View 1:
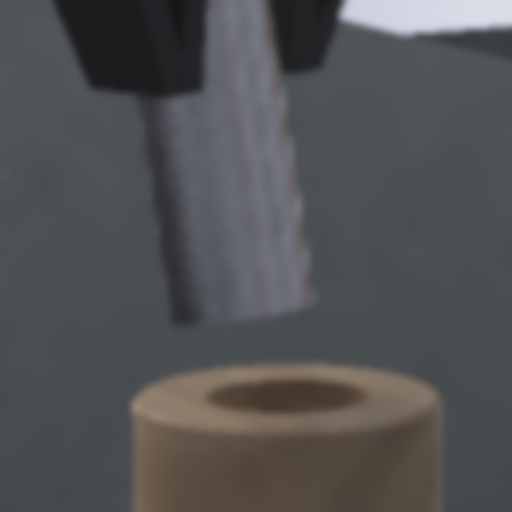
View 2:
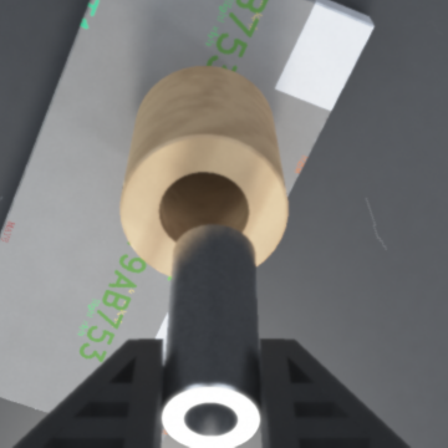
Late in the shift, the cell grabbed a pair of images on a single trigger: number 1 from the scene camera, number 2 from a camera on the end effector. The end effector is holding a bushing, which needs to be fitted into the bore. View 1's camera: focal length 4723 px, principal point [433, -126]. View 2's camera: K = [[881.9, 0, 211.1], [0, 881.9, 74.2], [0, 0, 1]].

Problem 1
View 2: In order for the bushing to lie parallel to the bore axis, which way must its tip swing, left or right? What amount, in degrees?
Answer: Left, 1°
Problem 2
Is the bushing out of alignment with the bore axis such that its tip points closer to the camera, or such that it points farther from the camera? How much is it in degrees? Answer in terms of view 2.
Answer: Closer, 11°
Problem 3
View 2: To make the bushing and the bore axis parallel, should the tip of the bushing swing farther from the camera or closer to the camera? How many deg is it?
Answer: Farther, 11°
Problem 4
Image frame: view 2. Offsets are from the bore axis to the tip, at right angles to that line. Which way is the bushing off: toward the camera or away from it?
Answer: Away from the camera, 3 mm.
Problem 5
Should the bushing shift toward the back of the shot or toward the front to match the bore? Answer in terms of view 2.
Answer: Toward the front
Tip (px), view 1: [243, 315]
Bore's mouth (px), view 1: [287, 396]
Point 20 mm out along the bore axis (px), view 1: [286, 154]
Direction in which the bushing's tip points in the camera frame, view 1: [0.15, 0.99, -0.03]
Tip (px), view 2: [214, 256]
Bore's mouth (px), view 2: [204, 212]
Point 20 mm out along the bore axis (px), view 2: [203, 290]
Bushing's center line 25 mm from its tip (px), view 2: [211, 404]
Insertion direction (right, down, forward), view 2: [0.00, -0.35, 0.94]
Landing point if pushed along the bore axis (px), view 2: [213, 232]
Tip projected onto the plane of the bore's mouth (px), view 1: [244, 394]
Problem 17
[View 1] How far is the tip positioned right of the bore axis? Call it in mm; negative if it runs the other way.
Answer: -4
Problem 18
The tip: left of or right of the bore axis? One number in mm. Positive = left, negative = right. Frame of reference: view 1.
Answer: 4
